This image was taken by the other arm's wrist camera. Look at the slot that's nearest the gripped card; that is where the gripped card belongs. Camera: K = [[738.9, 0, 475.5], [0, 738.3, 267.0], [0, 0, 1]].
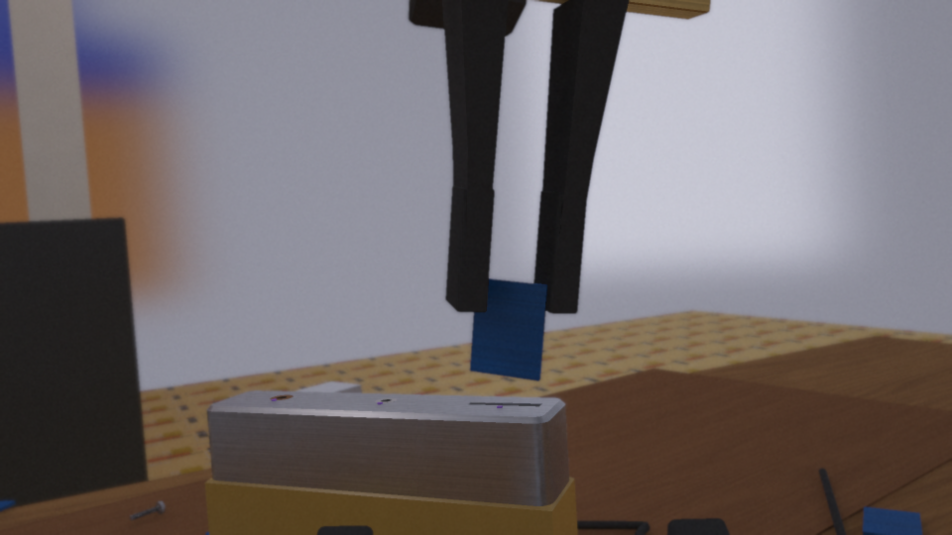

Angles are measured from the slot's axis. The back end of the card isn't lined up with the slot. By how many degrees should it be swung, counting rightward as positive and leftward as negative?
-7°
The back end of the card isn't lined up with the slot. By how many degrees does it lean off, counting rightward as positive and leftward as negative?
+7°
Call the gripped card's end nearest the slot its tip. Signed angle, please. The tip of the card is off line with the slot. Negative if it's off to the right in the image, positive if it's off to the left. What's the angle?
7°
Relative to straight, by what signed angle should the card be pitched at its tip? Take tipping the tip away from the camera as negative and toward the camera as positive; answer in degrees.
+5°
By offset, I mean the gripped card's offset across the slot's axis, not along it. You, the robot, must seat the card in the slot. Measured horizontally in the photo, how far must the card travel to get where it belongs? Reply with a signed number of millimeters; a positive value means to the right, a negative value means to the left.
-1 mm
